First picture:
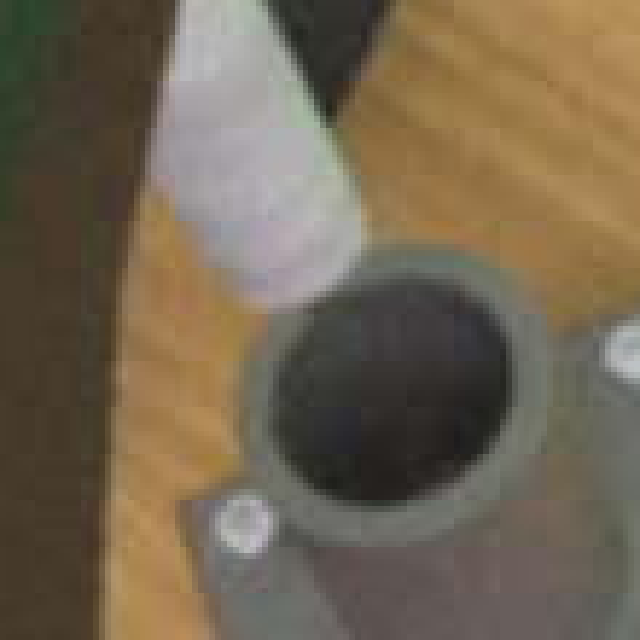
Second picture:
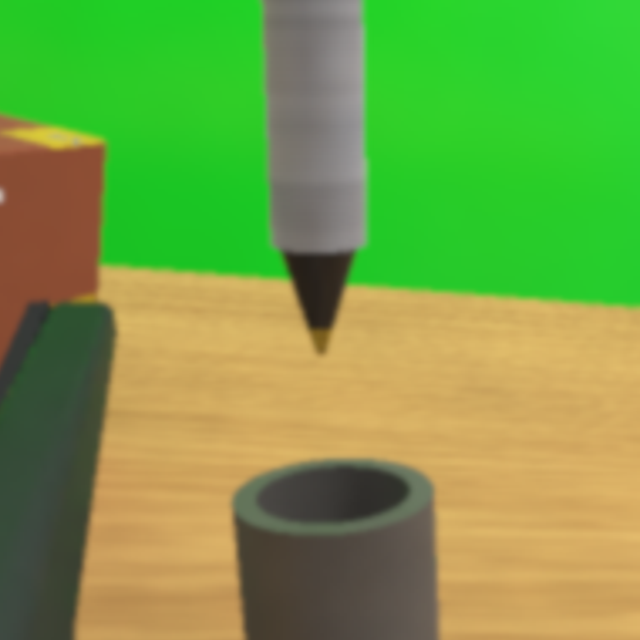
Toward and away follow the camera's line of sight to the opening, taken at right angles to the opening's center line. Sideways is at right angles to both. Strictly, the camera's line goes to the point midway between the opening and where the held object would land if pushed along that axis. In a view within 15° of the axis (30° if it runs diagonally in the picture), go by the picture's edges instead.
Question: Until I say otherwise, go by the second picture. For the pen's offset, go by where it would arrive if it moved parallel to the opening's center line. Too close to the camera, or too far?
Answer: Too close.

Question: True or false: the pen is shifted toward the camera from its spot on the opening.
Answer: True

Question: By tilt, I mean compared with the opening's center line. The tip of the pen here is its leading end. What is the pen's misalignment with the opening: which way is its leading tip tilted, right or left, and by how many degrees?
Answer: Left, 2 degrees
